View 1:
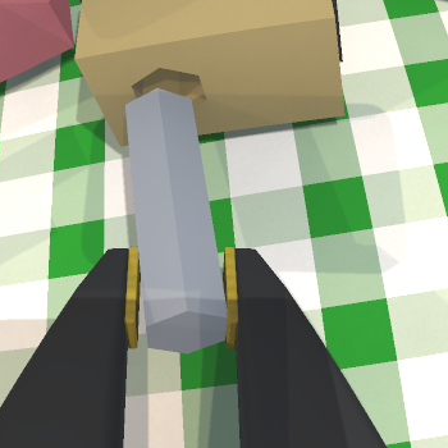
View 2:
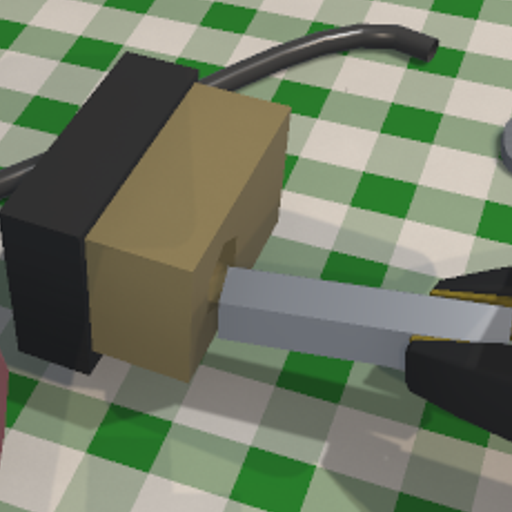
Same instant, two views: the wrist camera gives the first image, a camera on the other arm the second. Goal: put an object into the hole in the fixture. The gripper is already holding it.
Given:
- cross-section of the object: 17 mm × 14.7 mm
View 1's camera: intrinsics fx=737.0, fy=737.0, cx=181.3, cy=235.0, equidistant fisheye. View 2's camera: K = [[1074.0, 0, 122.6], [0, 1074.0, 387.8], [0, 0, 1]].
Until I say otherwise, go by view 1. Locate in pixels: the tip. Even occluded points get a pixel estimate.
(158, 115)
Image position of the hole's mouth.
(169, 93)
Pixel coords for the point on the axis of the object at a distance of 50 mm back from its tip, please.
(184, 309)
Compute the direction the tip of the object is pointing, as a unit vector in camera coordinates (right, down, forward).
[-0.11, -0.81, 0.57]
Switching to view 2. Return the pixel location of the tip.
(227, 302)
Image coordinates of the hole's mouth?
(222, 274)
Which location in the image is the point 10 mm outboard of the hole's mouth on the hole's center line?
(267, 288)
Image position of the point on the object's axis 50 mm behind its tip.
(477, 341)
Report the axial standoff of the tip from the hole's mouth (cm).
0.26 cm
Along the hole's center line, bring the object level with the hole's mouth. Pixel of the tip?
(215, 298)
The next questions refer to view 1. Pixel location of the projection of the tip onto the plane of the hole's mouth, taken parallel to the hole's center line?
(159, 106)
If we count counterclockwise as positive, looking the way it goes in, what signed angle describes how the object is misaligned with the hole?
-14°
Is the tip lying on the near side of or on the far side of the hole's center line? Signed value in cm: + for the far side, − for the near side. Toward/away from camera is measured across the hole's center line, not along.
+0.46
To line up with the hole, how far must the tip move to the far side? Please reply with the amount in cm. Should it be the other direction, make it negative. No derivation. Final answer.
-0.46
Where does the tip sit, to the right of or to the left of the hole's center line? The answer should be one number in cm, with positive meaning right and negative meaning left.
-0.23
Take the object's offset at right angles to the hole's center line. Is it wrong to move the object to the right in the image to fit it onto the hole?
No
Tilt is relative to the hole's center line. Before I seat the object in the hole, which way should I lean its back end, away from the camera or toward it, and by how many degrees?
Away from the camera, by 6 degrees.
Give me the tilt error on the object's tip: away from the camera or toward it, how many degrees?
Away from the camera, 6°
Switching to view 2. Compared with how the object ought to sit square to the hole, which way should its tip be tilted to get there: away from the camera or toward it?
Away from the camera
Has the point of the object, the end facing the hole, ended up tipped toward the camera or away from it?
Toward the camera
